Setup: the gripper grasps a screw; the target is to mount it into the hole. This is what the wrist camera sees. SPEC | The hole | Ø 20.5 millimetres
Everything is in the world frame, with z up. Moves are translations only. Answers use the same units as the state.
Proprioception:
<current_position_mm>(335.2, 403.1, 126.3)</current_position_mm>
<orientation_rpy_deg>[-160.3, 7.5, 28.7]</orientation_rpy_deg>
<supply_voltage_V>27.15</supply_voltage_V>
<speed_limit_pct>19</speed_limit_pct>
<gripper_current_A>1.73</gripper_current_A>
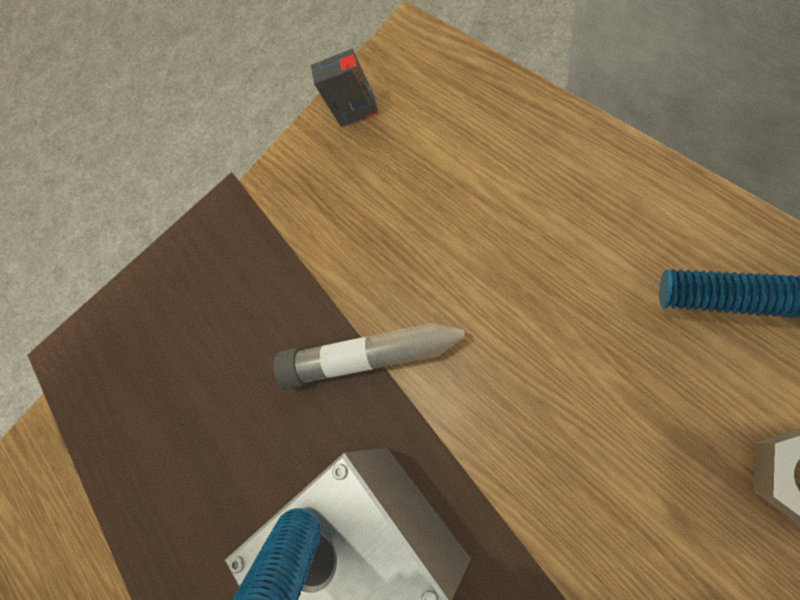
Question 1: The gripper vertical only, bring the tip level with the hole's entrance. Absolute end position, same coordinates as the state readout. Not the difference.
(335.2, 403.1, 122.9)

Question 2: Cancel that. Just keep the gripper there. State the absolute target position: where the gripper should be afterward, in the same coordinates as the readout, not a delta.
(335.2, 403.1, 126.3)
